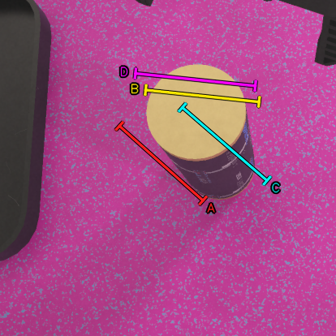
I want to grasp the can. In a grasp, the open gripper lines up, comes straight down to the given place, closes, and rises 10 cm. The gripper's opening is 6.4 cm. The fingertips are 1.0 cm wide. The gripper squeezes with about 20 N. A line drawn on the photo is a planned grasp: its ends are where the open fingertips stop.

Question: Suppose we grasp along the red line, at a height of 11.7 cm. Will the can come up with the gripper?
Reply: No
